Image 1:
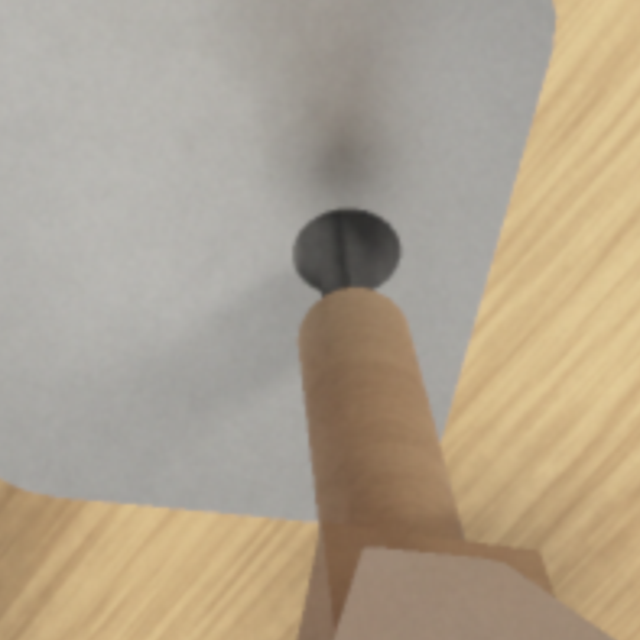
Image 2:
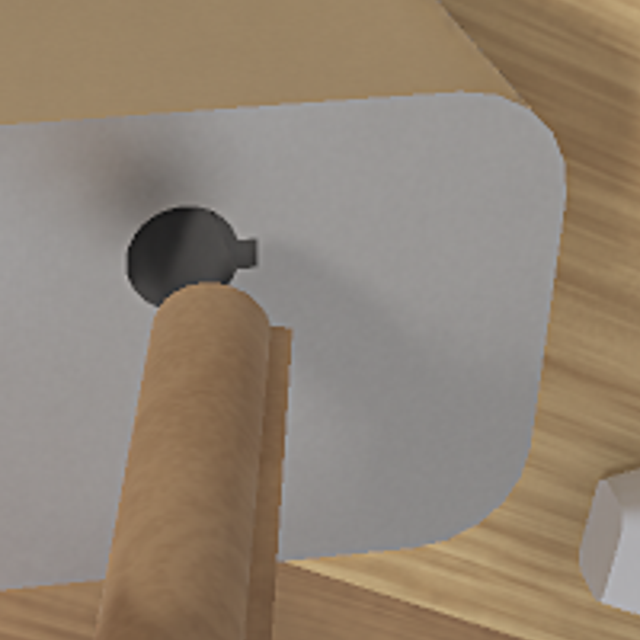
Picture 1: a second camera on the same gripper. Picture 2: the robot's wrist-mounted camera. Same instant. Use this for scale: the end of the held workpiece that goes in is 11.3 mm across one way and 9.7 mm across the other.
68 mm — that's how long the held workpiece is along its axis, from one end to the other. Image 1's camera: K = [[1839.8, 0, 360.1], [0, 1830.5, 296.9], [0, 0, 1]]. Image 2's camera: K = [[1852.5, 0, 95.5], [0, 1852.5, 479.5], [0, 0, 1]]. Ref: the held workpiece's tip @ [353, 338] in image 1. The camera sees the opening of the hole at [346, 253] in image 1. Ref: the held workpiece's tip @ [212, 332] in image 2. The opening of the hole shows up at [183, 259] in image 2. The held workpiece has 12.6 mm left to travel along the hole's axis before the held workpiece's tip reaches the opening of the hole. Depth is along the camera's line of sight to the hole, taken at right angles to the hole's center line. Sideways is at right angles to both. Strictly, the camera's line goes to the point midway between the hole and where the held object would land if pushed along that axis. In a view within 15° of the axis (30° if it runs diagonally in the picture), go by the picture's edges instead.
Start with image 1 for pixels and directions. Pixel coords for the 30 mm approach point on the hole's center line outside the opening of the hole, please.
[366, 474]

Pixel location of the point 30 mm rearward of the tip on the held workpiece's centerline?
[384, 499]

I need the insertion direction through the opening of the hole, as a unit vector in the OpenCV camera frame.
[-0.06, -0.60, 0.80]

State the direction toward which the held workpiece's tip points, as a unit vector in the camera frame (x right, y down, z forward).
[-0.08, -0.36, 0.93]

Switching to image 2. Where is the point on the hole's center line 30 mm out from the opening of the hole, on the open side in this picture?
[259, 448]

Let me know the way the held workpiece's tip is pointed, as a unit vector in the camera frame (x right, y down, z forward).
[0.12, -0.59, 0.80]

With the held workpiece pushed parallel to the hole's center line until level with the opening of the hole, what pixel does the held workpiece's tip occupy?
[182, 259]

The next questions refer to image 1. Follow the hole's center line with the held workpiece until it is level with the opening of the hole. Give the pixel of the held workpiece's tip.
[346, 253]

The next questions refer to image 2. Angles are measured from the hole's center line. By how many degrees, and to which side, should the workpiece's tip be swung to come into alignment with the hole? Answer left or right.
15.1 degrees, left

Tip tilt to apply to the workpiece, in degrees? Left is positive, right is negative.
+15.1°

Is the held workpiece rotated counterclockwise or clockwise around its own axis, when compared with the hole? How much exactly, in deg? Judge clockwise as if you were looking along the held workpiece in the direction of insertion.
clockwise, 1.1 deg

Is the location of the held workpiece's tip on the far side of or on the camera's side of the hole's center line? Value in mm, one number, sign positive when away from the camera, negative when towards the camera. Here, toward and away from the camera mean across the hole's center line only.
+0.1

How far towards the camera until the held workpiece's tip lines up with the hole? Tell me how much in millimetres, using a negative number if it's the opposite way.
+0.1

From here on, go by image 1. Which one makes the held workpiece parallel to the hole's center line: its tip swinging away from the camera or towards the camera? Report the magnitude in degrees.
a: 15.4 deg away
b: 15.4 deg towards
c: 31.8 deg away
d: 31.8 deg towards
b

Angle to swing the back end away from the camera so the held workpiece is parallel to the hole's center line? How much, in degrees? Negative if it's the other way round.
+15.4
